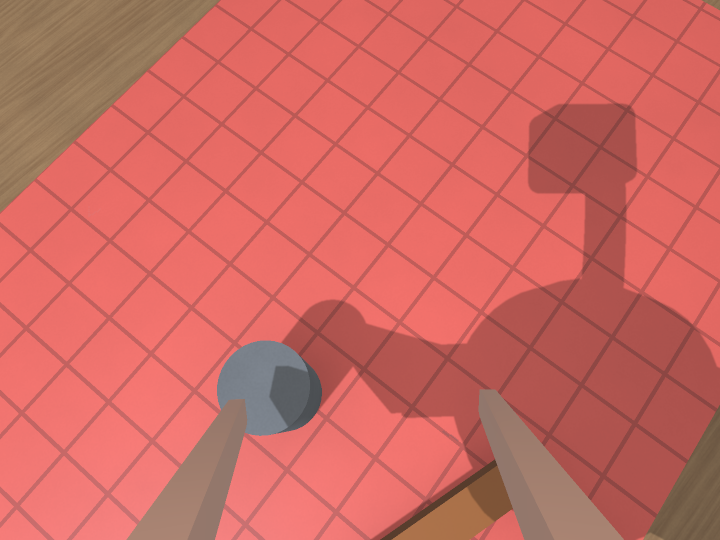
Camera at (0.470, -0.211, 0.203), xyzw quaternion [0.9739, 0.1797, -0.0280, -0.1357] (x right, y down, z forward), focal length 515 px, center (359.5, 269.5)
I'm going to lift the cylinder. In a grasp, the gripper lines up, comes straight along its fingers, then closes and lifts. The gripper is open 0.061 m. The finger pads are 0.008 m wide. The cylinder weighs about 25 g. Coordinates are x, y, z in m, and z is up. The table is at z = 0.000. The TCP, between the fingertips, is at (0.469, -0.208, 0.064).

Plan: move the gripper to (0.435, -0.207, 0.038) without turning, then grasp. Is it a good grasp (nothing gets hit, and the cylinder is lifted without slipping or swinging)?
Yes.

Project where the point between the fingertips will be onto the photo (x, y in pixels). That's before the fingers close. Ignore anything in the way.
(264, 363)
